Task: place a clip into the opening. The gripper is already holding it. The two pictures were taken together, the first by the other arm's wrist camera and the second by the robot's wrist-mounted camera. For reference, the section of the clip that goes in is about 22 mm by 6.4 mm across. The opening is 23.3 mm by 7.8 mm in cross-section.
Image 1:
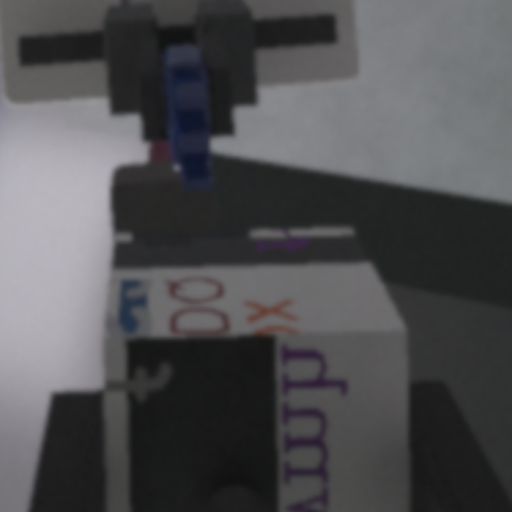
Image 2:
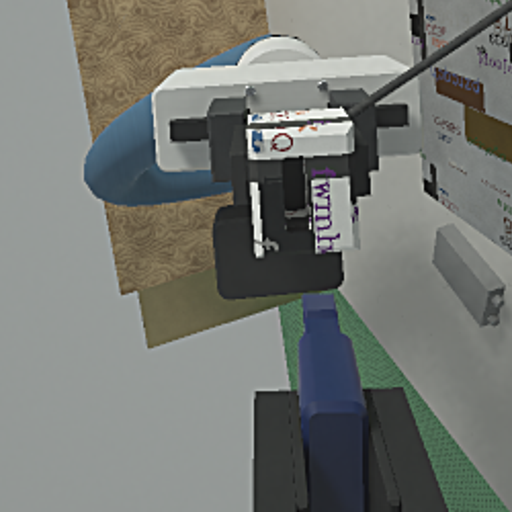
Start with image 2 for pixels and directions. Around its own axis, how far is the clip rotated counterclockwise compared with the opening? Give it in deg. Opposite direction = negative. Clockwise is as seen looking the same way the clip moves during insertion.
-3
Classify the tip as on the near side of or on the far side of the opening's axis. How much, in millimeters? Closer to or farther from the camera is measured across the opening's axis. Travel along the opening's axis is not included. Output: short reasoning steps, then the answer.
Image 2: tip at [318, 341], opening at [296, 194]
Image 1: tip at [195, 143], opening at [216, 361]
Let g be the gap along the axis, d the offset away from image 2's camera, and s the offset to the right in image 2
s ≈ -0.7 mm
In image 2 it looks 28.6 mm out along the axis: 0.35 g + 0.94 d + 0.01 s = 28.6
In image 1 it looks 39.2 mm out along the axis: 0.57 g + 0.81 d - 0.16 s = 39.2
Solving: g = 53.8 mm, d = 10.4 mm
Answer: far side, 10.4 mm
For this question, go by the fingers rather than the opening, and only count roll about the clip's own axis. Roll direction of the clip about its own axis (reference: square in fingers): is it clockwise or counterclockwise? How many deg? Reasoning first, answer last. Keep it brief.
Across its tip, its midline runs from [302, 341] to [334, 340]
Square in the fingers, that would run from [302, 341] to [334, 340]
So it's rolled about 0°
Answer: 0 deg
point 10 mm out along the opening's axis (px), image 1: [210, 317]
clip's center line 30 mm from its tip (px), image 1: [185, 99]
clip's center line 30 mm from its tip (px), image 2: [333, 468]
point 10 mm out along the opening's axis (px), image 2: [298, 207]
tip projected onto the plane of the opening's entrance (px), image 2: [299, 226]
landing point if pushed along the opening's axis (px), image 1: [216, 291]
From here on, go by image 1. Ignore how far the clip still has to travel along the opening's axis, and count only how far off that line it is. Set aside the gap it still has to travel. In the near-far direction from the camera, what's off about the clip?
It's too near the camera.
